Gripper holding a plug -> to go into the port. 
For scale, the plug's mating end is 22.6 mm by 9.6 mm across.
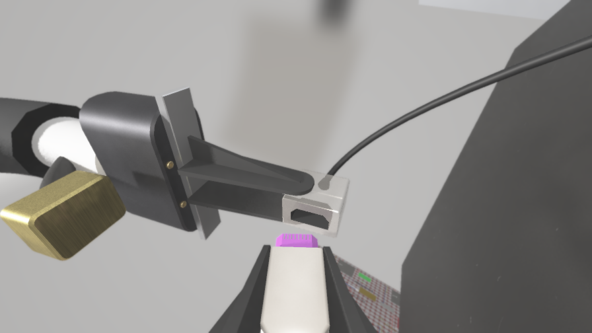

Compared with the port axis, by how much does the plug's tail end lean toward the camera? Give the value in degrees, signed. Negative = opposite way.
6
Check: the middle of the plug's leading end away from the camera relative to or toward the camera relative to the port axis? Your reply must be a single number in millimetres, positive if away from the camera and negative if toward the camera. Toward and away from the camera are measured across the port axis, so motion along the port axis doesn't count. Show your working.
Tip at (296, 239), port at (309, 218)
Gap along the axis ≈ 12.7 mm
Pushed straight in, it lands at (304, 223)
Its miss has a component of 6.6 px away from the camera
Scale that way ≈ 1.15 px/mm
Offset = 6.6 / 1.15 = 5.7 mm
=> 5.7
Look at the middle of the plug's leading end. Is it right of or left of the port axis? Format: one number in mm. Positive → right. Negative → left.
-1.5
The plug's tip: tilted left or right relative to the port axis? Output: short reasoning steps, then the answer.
Tip at (296, 239)
30 mm back along its center line: (295, 293)
If it were straight, that would be at (274, 289)
The difference has a component of 21.0 px right
At about 2.26 px/mm, that's 21.0 / 2.26 = 9.3 mm
Its tail end leans asin(9.3 / 30) = 18° that way, so its tip points left
=> left
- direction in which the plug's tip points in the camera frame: [0.02, -0.53, 0.85]
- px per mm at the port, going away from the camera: 1.2
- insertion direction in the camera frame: [0.35, -0.51, 0.79]
